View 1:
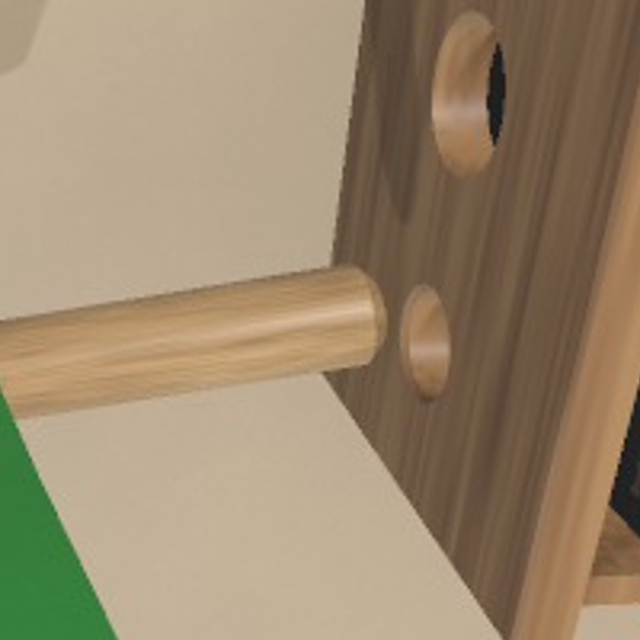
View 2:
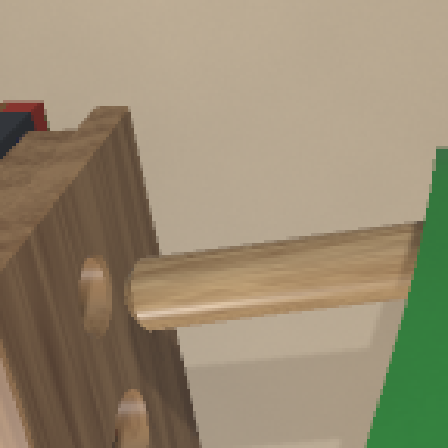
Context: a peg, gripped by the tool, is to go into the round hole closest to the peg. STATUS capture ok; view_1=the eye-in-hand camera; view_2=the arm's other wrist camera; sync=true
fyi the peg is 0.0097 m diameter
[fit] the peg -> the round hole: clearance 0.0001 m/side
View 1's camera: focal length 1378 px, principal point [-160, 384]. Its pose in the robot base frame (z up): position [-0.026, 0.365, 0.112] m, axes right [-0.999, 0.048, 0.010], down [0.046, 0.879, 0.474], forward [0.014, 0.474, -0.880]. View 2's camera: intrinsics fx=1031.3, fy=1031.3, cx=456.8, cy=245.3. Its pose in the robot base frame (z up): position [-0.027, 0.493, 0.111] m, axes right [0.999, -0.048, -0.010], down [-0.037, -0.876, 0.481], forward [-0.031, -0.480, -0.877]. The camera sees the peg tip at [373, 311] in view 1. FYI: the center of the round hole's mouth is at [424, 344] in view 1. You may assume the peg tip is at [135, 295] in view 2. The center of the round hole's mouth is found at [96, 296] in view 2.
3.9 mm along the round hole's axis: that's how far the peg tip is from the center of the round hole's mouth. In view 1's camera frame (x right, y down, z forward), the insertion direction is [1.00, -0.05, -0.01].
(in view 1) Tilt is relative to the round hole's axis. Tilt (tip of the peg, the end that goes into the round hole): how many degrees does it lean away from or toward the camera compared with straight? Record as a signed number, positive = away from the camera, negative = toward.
-2°
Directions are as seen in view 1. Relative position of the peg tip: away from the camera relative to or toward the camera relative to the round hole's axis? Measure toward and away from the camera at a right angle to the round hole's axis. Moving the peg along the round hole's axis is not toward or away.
Away
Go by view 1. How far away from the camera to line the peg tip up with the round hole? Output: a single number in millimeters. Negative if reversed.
-2
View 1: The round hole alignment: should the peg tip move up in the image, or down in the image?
Down
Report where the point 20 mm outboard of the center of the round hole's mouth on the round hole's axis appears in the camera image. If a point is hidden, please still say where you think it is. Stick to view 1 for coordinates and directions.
[208, 354]
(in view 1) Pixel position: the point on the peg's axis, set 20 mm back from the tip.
[162, 345]
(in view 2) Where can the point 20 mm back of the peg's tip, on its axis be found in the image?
[280, 277]
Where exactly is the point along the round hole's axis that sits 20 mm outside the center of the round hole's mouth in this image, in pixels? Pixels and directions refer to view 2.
[249, 290]
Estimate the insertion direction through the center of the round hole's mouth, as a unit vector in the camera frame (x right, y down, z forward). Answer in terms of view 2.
[-1.00, 0.04, 0.03]
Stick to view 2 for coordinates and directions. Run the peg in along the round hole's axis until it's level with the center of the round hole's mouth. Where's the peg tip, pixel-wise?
[107, 296]
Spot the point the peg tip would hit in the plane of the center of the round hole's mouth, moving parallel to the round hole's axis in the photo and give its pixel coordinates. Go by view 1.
[414, 309]
